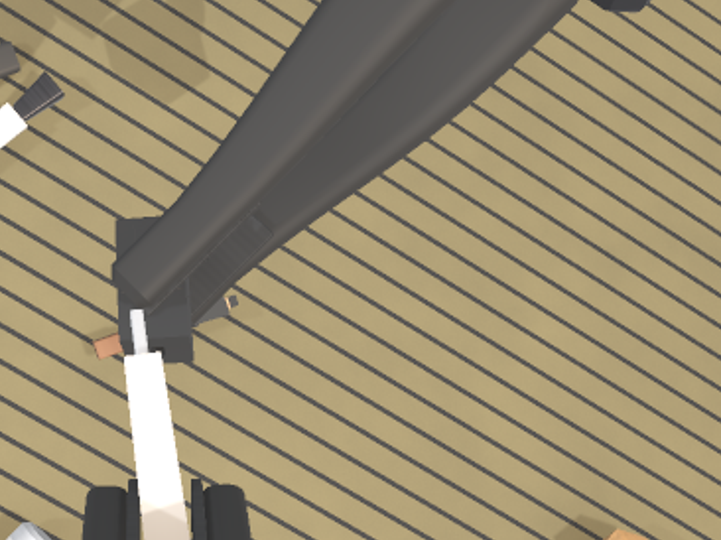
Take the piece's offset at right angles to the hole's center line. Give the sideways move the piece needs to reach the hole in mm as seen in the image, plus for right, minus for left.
+3 mm
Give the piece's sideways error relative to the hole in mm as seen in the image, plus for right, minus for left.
-3 mm
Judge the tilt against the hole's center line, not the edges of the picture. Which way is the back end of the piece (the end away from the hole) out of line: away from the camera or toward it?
Away from the camera
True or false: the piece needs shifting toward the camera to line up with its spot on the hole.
False
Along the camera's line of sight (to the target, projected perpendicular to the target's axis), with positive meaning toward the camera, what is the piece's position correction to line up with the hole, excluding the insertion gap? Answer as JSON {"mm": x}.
{"mm": -27}
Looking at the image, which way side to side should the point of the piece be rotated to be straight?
Right
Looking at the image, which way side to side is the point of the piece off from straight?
Left
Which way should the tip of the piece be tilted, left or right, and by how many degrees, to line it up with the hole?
Right, 5 degrees
